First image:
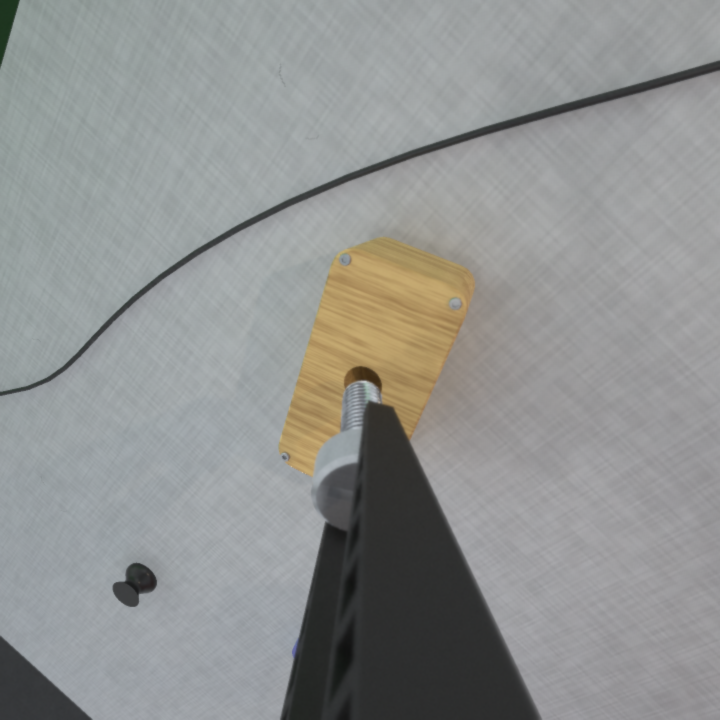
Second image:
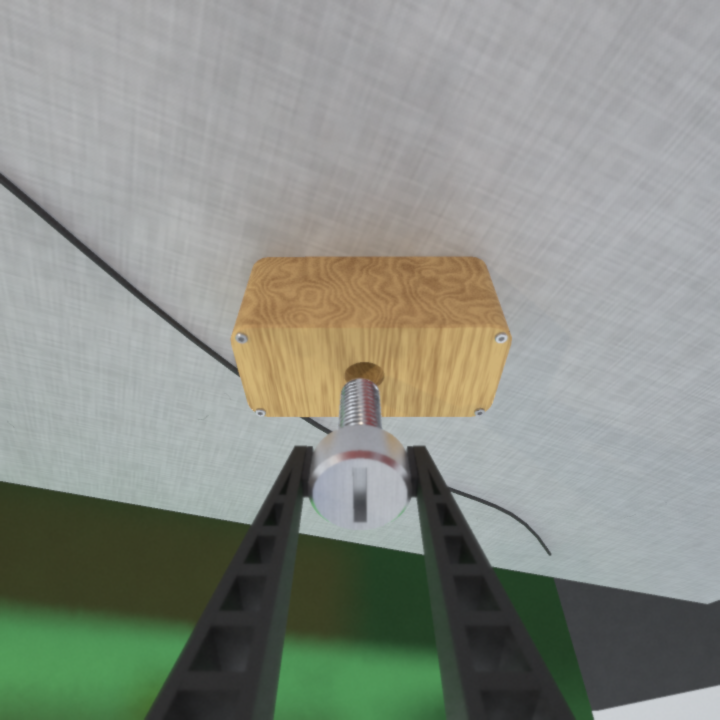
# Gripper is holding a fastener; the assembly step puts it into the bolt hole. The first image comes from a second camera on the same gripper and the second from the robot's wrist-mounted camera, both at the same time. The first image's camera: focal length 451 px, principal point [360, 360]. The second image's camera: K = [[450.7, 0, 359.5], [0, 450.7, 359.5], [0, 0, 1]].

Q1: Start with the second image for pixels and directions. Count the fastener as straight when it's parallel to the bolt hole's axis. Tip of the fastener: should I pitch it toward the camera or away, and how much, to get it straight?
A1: Toward, 18°

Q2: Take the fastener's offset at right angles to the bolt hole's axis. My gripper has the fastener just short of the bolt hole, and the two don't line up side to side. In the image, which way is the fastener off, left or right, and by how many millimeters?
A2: Left, 1.8 mm

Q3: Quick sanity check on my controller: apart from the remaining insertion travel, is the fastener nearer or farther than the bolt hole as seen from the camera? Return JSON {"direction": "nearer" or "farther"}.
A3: {"direction": "nearer"}
